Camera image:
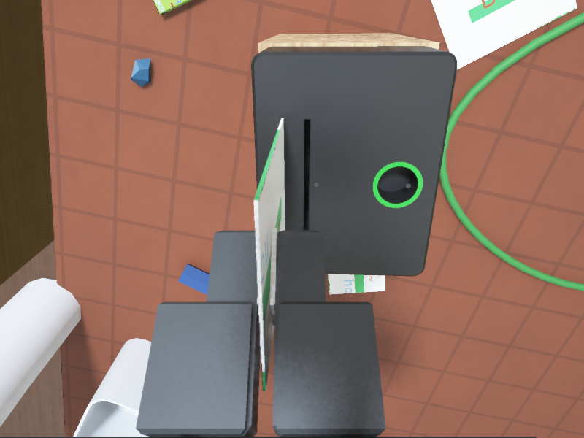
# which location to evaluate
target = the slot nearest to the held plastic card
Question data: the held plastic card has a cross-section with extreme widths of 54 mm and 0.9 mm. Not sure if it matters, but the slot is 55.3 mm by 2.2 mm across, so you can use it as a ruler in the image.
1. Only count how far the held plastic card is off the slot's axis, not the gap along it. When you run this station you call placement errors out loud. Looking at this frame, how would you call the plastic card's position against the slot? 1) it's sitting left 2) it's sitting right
1
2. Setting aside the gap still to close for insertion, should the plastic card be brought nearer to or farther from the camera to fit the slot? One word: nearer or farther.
farther
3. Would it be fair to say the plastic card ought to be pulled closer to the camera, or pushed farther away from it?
pushed
